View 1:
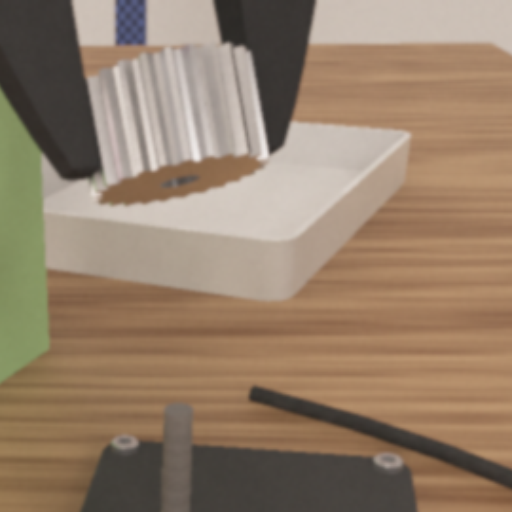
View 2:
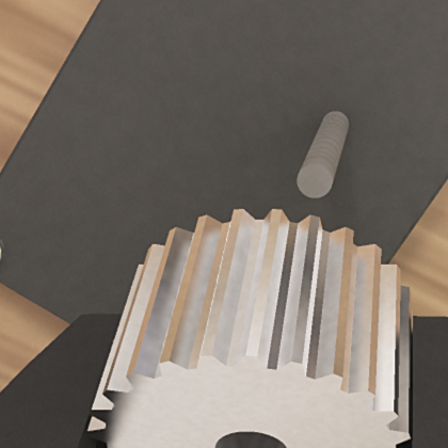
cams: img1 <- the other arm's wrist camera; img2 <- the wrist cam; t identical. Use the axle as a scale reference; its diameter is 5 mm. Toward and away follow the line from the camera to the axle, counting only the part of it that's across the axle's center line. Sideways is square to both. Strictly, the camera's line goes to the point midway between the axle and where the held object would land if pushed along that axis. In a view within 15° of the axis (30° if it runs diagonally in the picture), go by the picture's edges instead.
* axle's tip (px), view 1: [178, 409]
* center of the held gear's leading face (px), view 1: [179, 181]
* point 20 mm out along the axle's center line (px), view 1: [181, 297]
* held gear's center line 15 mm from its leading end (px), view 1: [162, 82]
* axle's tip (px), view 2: [314, 181]
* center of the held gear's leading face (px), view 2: [274, 306]
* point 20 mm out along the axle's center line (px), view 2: [298, 226]
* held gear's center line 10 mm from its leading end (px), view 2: [260, 394]
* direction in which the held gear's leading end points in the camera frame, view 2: [0.02, -0.64, 0.77]
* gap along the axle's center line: 37.7 mm
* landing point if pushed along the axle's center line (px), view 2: [312, 197]
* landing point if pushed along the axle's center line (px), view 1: [173, 403]
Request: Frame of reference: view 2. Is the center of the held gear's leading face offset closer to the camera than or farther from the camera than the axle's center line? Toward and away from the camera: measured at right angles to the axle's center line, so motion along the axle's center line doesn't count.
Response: farther
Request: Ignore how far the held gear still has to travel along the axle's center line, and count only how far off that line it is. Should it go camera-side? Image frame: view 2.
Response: Yes.
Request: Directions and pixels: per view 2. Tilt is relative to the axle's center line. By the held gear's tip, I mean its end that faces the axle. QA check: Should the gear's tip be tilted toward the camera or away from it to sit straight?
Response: The tip should be tilted 27° away from the camera.
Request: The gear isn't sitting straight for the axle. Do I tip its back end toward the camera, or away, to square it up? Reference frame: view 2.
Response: Toward
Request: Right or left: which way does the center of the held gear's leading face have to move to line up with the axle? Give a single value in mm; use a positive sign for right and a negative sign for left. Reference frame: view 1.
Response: +0.9
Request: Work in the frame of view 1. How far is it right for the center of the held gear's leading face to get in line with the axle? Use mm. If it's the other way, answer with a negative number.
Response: +0.9
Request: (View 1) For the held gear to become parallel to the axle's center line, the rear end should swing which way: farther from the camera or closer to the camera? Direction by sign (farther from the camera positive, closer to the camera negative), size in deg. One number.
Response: -25
